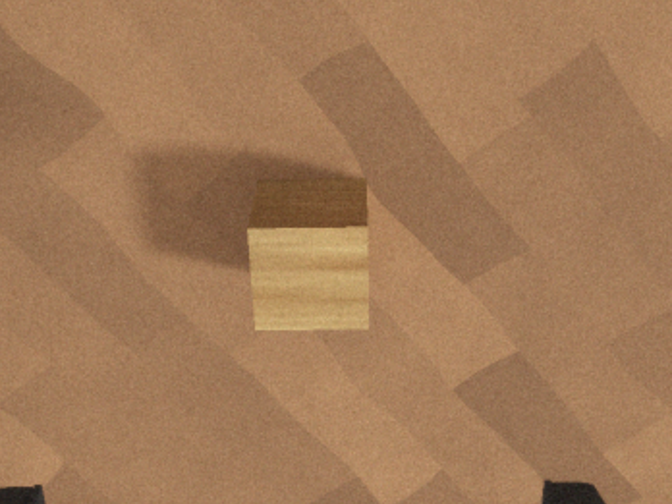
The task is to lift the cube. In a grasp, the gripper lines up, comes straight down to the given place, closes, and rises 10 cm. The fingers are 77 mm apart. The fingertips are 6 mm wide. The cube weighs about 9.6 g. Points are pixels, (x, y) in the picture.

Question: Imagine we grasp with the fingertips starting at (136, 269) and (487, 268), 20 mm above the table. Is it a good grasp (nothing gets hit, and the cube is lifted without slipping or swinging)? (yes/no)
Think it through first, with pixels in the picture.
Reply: Way in: clear.
The fingers overlap it by 5 mm from their tips.
Width at the pads: 24 mm
Once gripped, the pads press on it head-on.
Weight: about 9.6 g
Center of mass: (312, 252), 0 mm horizontally from the middle of where it's gripped
The pads can hold that.
Answer: yes
